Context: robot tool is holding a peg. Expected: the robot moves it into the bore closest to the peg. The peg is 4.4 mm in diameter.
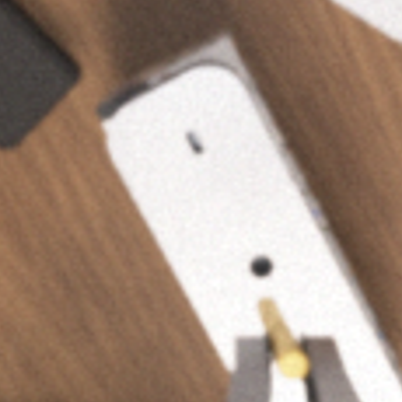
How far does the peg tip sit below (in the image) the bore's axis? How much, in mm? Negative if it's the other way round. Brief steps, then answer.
Leading end at [266, 306], bore at [261, 266]
Gap along the axis ≈ 26.5 mm
Pushed straight in, it lands at [261, 272]
Its miss has a component of 5.5 px down in the image
Scale that way ≈ 4.66 px/mm
Offset = 5.5 / 4.66 = 1.2 mm
Answer: 1.2
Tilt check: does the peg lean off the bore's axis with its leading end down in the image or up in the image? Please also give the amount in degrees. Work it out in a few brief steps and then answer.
Leading end at [266, 306]
50 mm back along its center line: [286, 351]
If it were straight, that would be at [279, 395]
The difference has a component of 43.2 px up in the image
At about 6.43 px/mm, that's 43.2 / 6.43 = 6.7 mm
Its back end leans asin(6.7 / 50) = 8° that way, so its leading end points down in the image
Answer: 8 degrees down
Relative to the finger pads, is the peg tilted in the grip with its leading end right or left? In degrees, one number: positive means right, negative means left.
-1
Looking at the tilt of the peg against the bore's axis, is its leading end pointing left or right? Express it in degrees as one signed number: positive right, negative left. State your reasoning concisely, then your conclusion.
Leading end at [266, 306]
50 mm back along its center line: [286, 351]
If it were straight, that would be at [279, 395]
The difference has a component of 6.6 px right
At about 6.77 px/mm, that's 6.6 / 6.77 = 1.0 mm
Its back end leans asin(1.0 / 50) = 1° that way, so its leading end points left
Answer: -1
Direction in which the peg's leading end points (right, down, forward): [-0.02, -0.14, 0.99]
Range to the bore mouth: 25.4 cm
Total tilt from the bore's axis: 8 degrees
